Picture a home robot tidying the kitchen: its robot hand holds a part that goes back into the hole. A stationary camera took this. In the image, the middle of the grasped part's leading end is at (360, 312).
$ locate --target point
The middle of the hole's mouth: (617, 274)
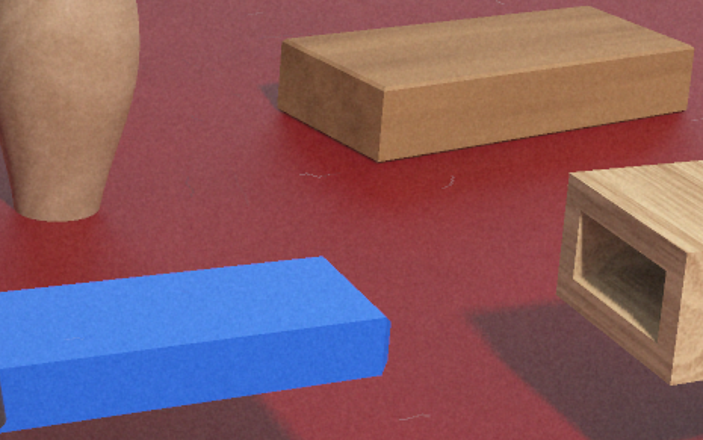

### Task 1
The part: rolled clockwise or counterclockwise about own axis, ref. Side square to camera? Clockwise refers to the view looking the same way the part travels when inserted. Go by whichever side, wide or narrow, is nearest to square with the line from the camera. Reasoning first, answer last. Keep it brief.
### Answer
Across its tip, its midline runs from (358, 331) to (361, 293)
Square to the camera, that would run from (362, 333) to (358, 292)
So it's rolled about 26° clockwise
Answer: Clockwise
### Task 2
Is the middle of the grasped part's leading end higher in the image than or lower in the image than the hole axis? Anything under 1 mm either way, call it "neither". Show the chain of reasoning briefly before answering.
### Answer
Tip at (360, 312), hole at (617, 274)
Gap along the axis ≈ 34.1 mm
Pushed straight in, it lands at (622, 278)
Its miss has a component of 4.1 px down in the image
Scale that way ≈ 8.35 px/mm
Offset = 4.1 / 8.35 = 0.5 mm
Answer: neither
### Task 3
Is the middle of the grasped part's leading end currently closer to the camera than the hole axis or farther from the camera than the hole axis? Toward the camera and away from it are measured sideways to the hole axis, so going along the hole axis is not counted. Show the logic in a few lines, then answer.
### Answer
Tip at (360, 312), hole at (617, 274)
Gap along the axis ≈ 34.1 mm
Pushed straight in, it lands at (622, 278)
Its miss has a component of 3.7 px closer to the camera
Scale that way ≈ 4.26 px/mm
Offset = 3.7 / 4.26 = 0.9 mm
Answer: Closer
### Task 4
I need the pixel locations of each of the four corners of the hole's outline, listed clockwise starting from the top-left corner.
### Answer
(580, 210), (666, 270), (657, 343), (573, 278)
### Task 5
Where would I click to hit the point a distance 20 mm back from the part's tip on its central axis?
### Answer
(183, 335)
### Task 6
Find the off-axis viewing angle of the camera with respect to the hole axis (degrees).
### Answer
59
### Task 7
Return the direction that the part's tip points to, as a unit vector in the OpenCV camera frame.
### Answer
[0.84, -0.04, 0.55]
